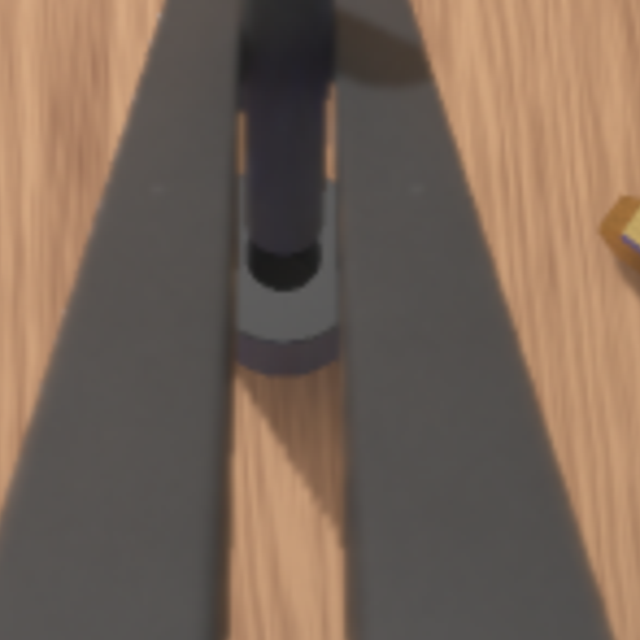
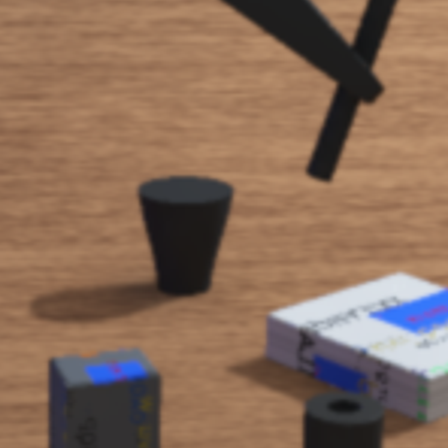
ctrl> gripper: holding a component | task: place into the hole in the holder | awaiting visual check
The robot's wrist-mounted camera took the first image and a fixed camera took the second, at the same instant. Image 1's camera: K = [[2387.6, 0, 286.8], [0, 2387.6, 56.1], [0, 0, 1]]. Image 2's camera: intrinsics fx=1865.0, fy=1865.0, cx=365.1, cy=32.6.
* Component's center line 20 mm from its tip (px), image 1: [286, 89]
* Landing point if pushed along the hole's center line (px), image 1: [284, 330]
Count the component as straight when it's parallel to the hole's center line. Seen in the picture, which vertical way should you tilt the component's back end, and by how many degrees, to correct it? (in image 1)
Down, 18°
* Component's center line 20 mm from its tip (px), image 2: [346, 98]
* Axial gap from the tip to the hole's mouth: 58 mm
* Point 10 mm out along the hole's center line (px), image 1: [283, 235]
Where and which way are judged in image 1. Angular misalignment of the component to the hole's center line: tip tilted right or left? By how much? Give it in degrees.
1° left
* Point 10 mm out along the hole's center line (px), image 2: [345, 367]
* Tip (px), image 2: [318, 176]
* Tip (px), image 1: [283, 218]
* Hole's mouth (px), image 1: [283, 253]
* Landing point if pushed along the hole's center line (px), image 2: [310, 407]
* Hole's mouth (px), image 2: [344, 406]
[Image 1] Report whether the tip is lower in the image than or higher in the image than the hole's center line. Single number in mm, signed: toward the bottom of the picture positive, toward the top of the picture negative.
8
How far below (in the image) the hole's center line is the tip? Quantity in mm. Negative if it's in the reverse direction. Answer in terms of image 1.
8
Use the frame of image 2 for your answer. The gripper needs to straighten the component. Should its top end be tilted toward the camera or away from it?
toward
